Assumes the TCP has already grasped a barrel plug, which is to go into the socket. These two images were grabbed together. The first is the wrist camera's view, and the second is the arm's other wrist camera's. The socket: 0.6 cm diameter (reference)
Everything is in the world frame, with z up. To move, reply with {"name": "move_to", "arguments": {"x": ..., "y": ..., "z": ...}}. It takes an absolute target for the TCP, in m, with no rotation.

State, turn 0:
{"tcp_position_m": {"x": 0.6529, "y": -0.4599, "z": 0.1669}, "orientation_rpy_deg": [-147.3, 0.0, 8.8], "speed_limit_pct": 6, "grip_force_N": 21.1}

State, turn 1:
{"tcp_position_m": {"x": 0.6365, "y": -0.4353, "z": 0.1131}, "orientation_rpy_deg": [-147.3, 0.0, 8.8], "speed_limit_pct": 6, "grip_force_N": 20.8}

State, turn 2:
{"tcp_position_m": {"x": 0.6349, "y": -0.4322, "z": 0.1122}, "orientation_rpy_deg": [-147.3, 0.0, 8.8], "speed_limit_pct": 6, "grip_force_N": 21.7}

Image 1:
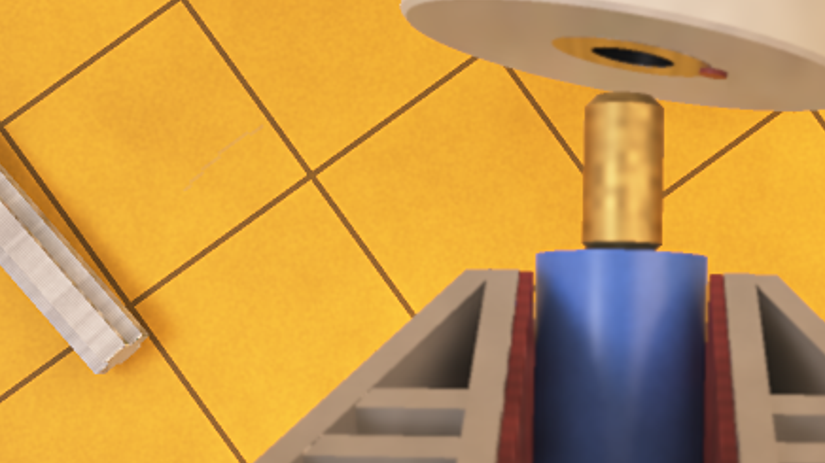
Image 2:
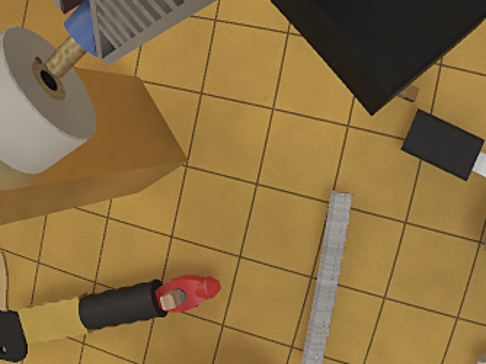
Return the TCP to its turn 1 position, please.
{"name": "move_to", "arguments": {"x": 0.6365, "y": -0.4353, "z": 0.1131}}
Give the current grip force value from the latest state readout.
21.7 N
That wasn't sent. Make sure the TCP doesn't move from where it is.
{"name": "move_to", "arguments": {"x": 0.6349, "y": -0.4322, "z": 0.1122}}
